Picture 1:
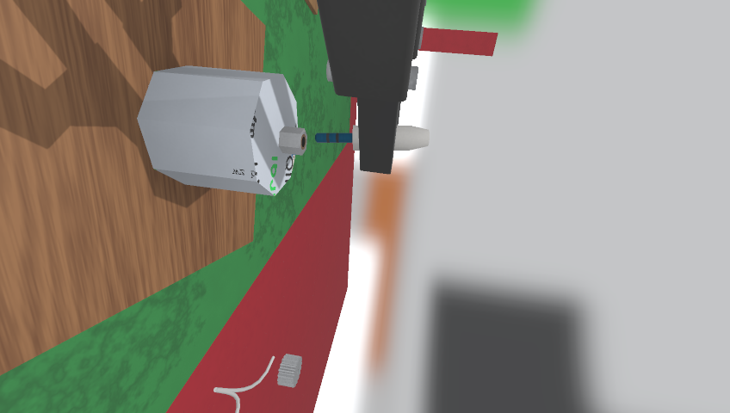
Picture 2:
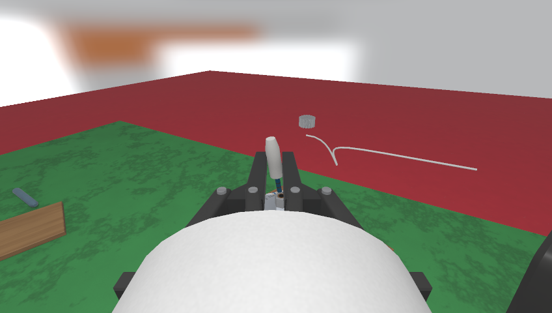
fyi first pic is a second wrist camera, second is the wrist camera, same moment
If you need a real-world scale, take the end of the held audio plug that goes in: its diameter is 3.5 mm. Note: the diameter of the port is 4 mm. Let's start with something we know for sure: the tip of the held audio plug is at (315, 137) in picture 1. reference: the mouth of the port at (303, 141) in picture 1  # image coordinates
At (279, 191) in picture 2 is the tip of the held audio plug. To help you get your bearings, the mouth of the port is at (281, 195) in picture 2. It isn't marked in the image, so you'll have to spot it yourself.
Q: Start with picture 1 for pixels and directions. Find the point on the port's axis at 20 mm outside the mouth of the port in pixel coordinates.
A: (355, 147)
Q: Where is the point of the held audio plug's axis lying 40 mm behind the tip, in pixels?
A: (423, 138)
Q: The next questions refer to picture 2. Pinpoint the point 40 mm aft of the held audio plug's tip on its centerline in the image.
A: (270, 140)
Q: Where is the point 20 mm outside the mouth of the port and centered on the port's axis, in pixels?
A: (281, 172)
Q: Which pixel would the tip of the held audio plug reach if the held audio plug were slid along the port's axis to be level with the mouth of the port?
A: (279, 197)
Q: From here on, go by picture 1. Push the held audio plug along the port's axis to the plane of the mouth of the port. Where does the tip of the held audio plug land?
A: (303, 136)
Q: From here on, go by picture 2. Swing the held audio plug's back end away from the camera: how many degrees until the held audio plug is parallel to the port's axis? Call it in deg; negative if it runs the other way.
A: 0
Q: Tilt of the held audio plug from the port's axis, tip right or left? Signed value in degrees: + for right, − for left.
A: 8
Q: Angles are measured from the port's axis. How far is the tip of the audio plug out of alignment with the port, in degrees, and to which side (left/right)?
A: 8 degrees, right
